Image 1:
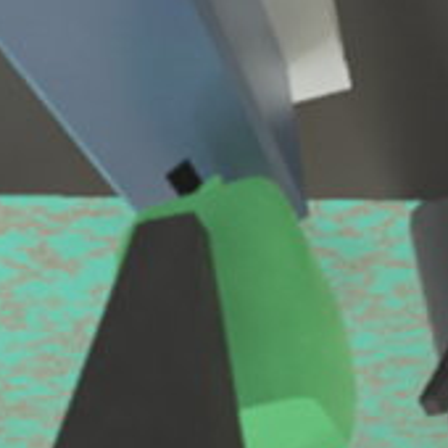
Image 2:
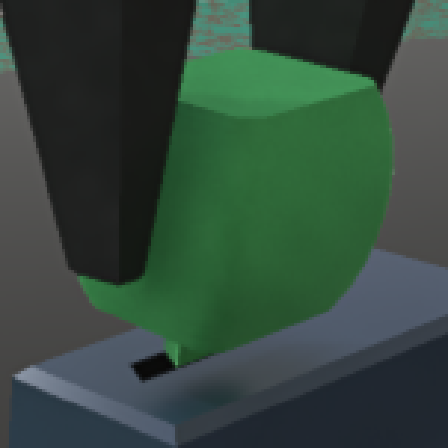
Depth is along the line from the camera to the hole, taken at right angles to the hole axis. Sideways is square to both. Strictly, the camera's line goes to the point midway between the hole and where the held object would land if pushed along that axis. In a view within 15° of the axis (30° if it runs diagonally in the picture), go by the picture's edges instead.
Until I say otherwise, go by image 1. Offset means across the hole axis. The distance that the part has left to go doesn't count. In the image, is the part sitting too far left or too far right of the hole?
Right
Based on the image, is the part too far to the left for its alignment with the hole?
No
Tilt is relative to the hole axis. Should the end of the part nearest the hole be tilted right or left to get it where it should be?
right
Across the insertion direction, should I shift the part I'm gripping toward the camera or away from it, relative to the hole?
I should shift it away from the camera.
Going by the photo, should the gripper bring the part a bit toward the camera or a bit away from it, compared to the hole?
A bit away from the camera, 1.4 mm.
